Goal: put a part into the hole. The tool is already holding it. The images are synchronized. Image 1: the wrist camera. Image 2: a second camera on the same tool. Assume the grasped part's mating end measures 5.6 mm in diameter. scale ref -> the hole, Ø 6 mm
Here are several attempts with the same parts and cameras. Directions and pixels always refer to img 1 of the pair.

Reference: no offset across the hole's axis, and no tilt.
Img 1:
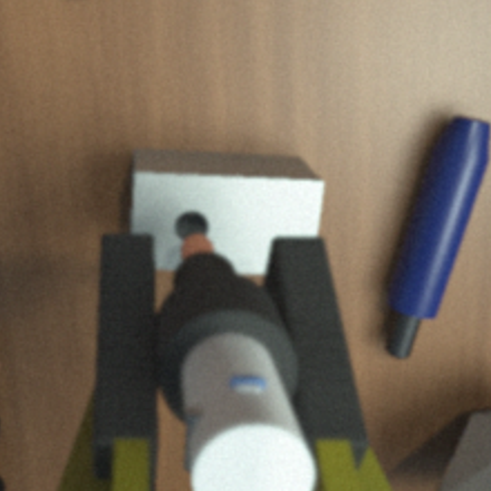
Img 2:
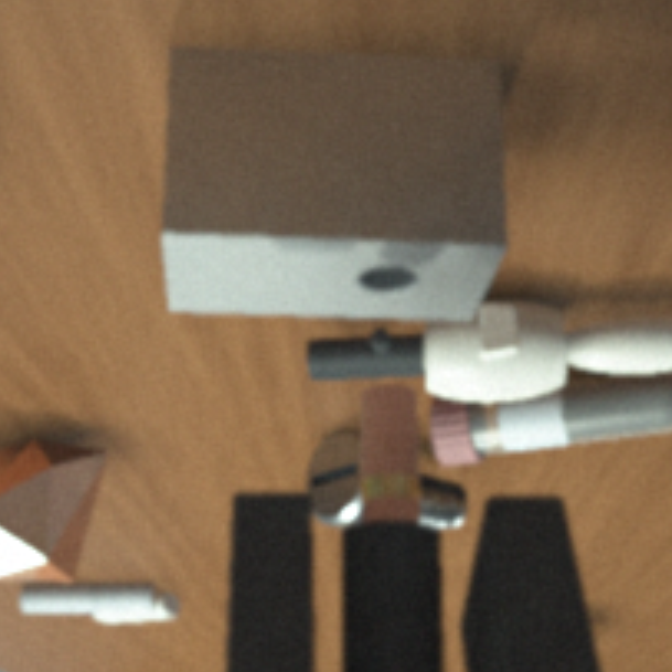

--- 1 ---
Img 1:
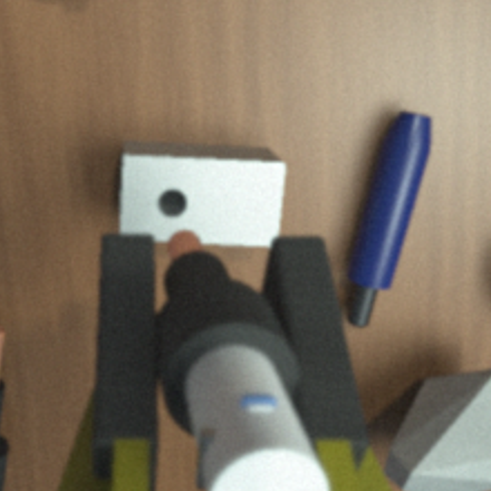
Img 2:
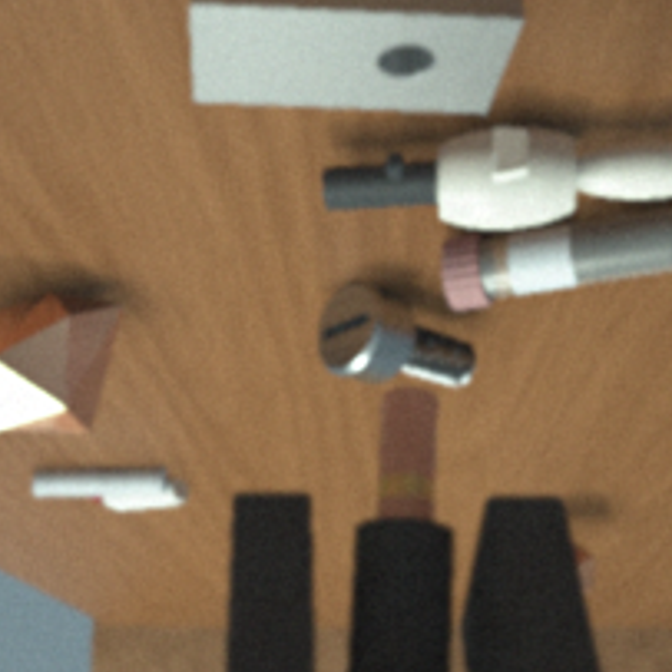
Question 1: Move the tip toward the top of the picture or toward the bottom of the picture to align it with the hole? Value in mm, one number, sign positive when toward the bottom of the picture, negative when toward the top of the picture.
1.5
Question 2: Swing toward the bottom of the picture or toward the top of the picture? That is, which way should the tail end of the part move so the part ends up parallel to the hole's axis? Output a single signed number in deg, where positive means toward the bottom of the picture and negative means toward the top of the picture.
-6
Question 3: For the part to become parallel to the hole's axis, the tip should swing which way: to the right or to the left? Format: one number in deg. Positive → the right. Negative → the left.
3
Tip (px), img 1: [183, 244]

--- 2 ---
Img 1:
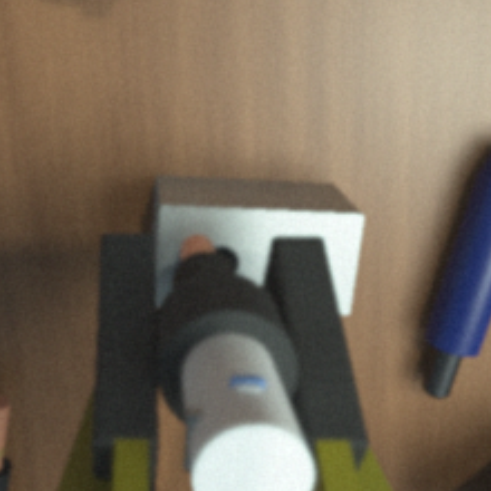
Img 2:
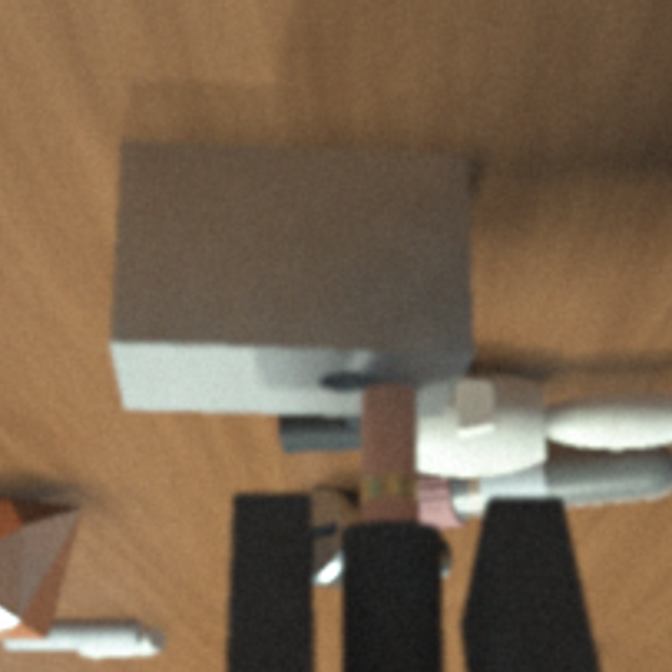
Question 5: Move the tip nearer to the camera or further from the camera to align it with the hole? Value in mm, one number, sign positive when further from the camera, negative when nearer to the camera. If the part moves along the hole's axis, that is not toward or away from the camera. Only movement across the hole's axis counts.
3.4
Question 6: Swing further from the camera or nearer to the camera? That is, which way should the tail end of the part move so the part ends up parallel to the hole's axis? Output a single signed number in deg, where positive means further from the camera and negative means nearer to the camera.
0
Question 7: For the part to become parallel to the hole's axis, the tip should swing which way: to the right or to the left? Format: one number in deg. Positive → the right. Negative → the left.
0
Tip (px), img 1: [197, 250]

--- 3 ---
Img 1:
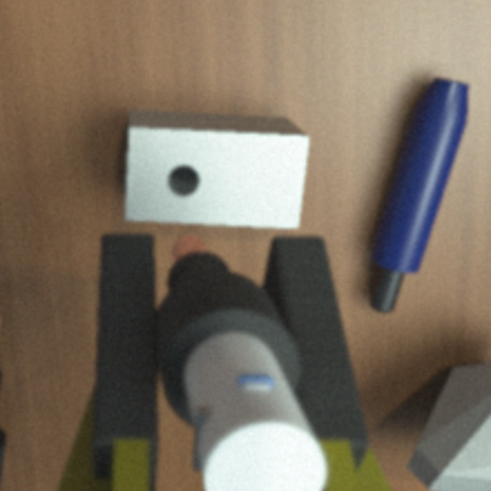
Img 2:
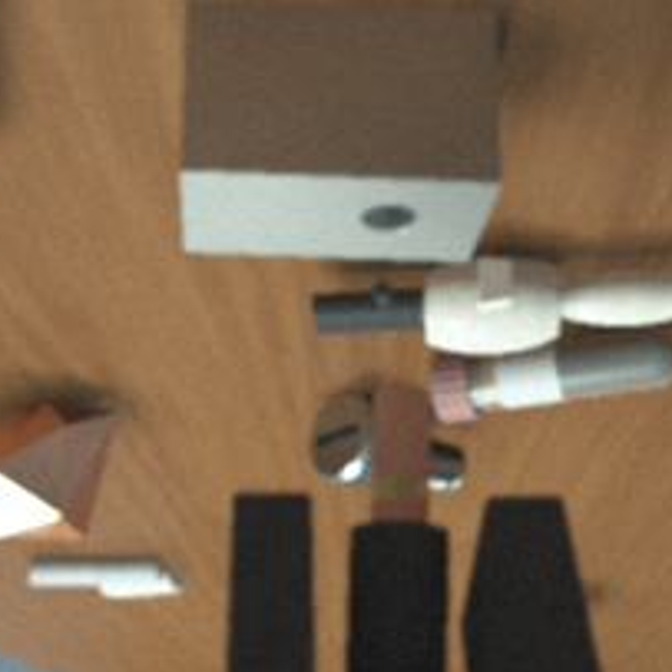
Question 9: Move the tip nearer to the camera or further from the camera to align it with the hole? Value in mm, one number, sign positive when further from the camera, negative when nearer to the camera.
-5.7
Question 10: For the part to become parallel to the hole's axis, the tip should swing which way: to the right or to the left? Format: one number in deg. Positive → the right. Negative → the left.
2
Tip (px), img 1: [188, 250]

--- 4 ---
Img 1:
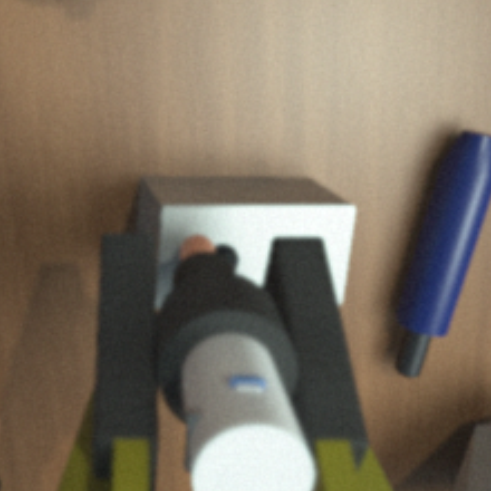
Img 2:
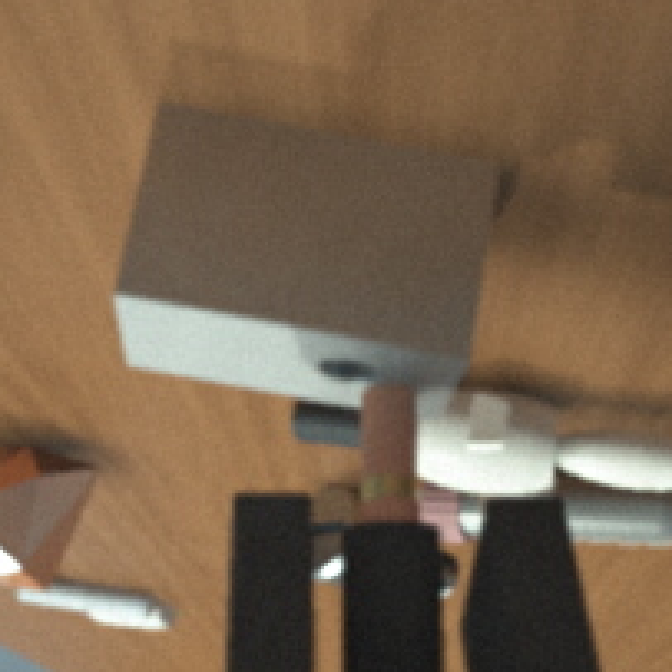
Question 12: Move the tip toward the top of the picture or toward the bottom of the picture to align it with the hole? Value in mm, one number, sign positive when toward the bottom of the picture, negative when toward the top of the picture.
2.5
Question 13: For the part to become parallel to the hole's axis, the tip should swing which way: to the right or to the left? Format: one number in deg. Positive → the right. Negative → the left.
-9
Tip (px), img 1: [197, 250]
